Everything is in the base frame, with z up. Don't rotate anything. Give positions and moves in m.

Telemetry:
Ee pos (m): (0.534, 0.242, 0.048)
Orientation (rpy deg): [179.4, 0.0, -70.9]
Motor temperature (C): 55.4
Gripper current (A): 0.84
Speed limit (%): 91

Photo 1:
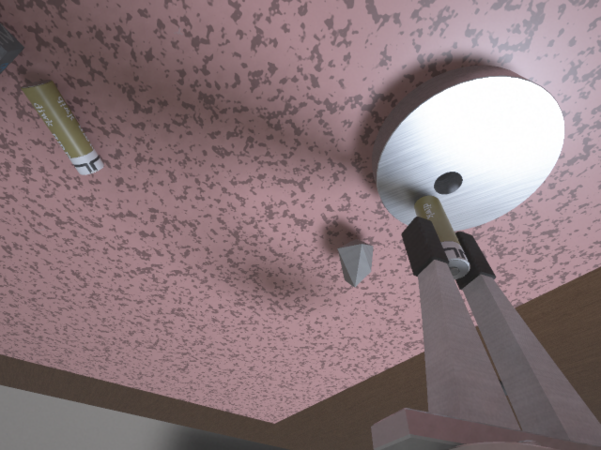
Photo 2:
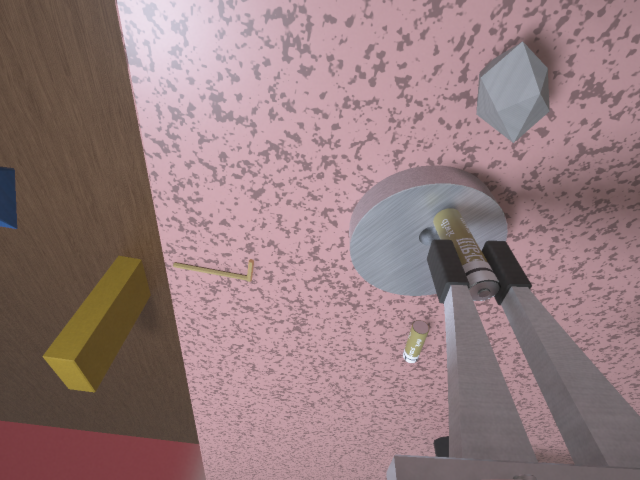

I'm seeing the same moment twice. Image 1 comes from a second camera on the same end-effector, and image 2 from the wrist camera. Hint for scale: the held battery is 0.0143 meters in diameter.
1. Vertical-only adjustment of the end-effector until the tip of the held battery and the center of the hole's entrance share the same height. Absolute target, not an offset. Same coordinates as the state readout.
(0.534, 0.242, 0.045)
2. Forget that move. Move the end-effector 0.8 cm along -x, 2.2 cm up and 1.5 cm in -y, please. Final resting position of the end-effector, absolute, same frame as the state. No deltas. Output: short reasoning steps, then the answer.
Now at (0.534, 0.242, 0.048)
Move by (-0.008, -0.015, 0.022)
x: 0.534 - 0.008 = 0.526
y: 0.242 - 0.015 = 0.227
z: 0.048 + 0.022 = 0.070
So: (0.526, 0.227, 0.070)
